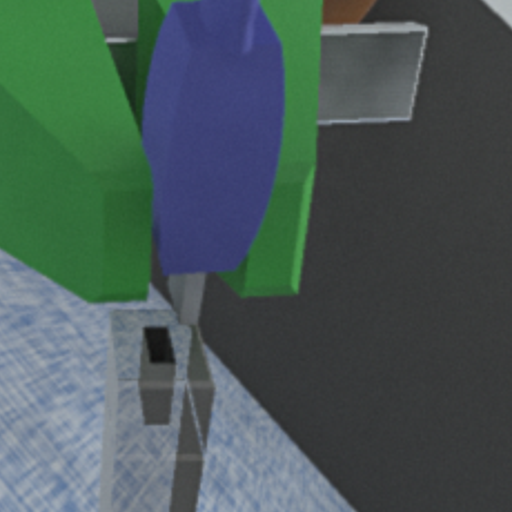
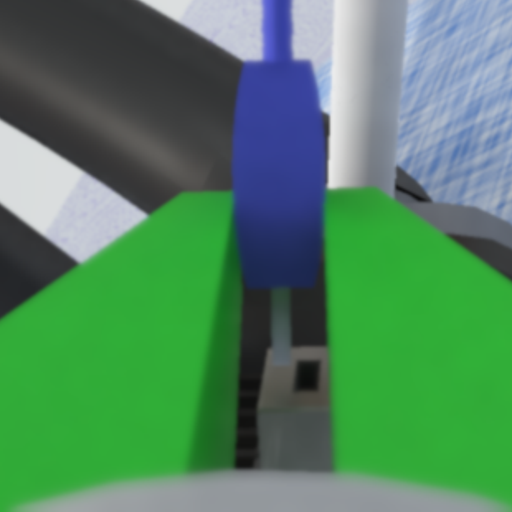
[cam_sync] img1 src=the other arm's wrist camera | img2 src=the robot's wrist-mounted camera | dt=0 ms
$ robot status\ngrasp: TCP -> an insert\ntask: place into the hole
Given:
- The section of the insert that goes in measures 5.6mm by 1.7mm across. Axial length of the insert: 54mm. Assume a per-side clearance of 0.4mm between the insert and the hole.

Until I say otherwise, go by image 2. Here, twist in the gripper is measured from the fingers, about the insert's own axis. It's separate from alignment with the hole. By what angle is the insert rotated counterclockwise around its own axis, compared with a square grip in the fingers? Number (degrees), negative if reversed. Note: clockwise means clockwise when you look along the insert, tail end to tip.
1
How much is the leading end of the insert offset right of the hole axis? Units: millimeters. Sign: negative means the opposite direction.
-2
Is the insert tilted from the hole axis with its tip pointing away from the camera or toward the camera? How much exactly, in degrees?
13° toward
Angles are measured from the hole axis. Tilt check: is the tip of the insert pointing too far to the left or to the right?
left
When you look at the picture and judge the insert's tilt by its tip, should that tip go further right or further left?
The tip should go further right.
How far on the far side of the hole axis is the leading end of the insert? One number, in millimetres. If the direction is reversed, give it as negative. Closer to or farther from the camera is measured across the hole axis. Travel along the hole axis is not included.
-2
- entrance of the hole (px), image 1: x=159, y=344
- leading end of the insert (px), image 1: x=182, y=304
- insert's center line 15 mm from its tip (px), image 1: x=200, y=181
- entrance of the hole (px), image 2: x=307, y=375
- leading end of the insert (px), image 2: x=281, y=357
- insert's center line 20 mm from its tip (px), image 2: x=279, y=154
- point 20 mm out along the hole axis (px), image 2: x=296, y=188
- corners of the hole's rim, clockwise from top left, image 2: x=296, y=360, x=321, y=359, x=318, y=391, x=292, y=391
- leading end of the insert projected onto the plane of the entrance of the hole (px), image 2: x=283, y=386
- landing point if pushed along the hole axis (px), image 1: x=179, y=331
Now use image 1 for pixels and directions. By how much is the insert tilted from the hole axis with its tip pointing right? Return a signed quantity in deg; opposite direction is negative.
-1
